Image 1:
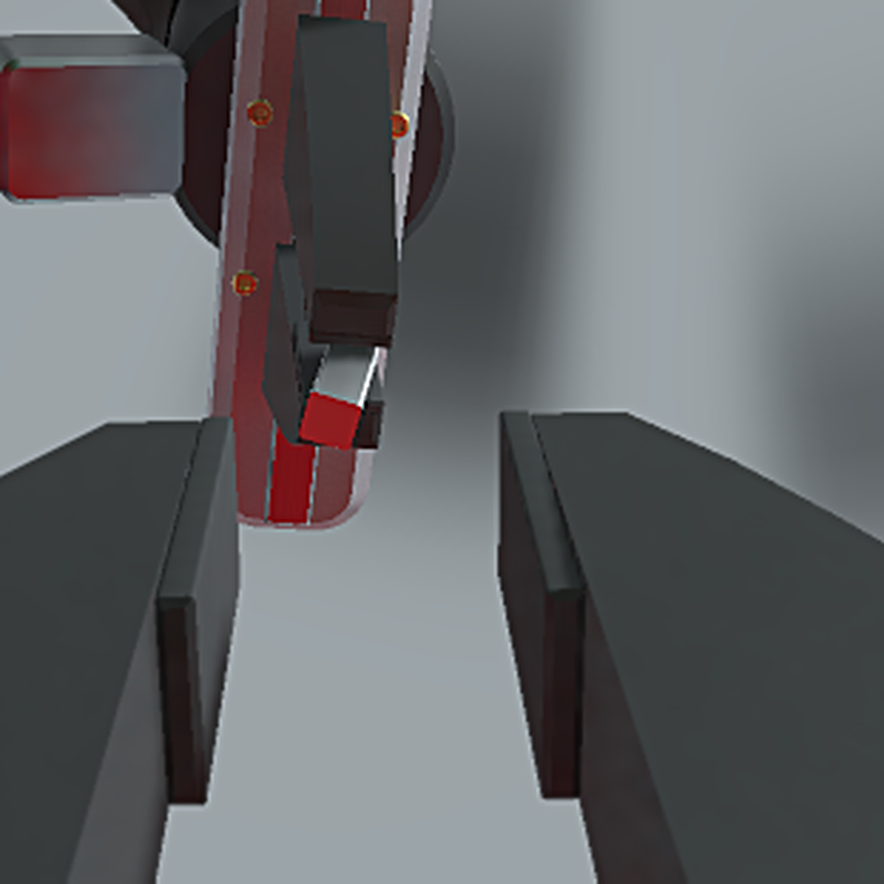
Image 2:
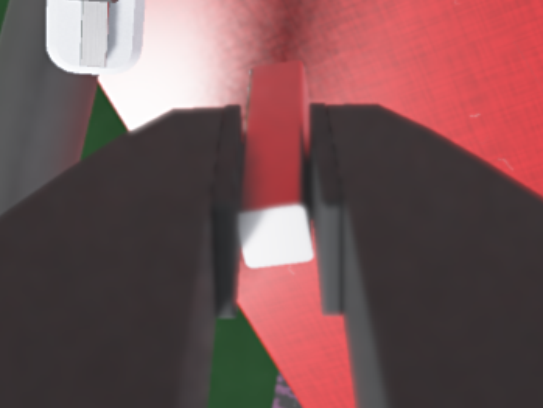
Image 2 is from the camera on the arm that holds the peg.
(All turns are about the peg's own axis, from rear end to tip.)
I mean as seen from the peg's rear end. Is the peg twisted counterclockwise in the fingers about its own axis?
Yes

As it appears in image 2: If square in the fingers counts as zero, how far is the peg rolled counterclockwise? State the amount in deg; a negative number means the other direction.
+9

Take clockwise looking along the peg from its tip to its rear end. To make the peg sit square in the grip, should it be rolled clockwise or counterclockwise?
Counterclockwise
